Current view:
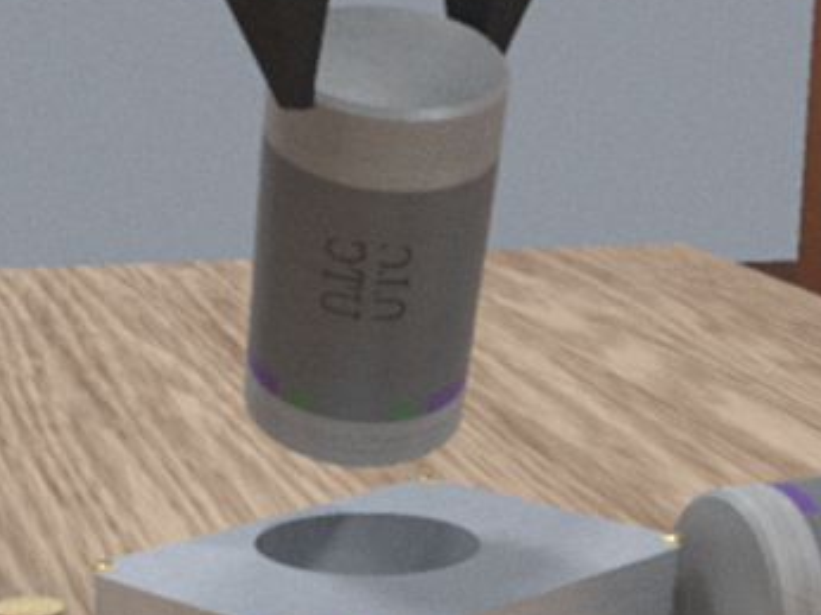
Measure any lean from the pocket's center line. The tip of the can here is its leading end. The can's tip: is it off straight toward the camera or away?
Away, by 21.0°.
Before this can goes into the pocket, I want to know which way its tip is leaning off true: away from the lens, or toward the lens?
Away from the lens
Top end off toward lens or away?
toward
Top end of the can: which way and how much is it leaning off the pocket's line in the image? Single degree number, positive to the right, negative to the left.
5.2°
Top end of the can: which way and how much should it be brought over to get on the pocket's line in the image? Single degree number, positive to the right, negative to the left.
-5.2°
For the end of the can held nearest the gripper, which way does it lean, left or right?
right
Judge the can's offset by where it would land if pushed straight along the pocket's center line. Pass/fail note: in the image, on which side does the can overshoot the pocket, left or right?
Left
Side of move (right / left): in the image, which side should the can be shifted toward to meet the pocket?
Right
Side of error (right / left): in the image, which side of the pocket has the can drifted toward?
Left
